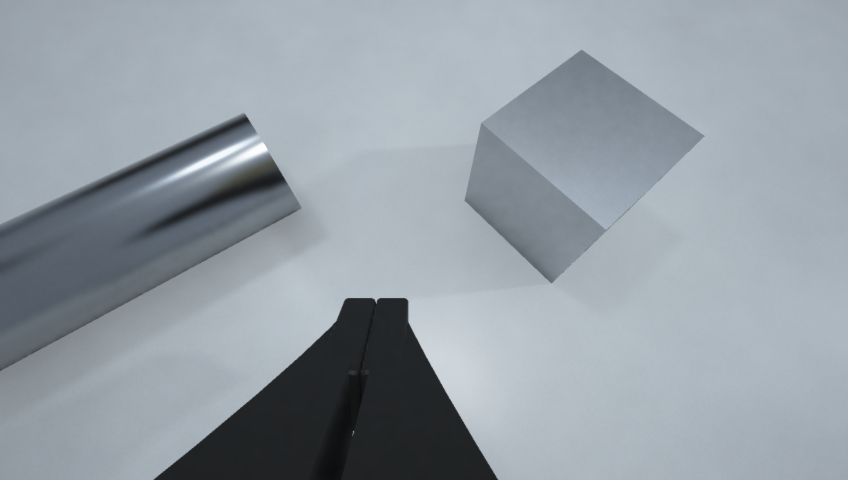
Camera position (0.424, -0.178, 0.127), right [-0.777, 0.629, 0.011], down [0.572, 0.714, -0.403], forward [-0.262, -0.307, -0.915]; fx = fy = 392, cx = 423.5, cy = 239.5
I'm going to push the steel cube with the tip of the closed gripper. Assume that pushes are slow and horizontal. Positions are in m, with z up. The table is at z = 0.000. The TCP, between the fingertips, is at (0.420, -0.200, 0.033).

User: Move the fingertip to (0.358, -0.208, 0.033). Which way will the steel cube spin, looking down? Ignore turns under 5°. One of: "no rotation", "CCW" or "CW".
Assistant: CW

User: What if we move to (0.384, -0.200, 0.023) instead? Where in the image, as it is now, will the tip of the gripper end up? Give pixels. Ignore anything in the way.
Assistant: (479, 251)

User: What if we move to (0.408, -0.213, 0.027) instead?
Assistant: (388, 262)

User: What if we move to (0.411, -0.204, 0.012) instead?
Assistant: (398, 308)

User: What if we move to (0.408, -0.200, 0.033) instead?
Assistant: (414, 292)

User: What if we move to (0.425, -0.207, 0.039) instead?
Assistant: (338, 304)
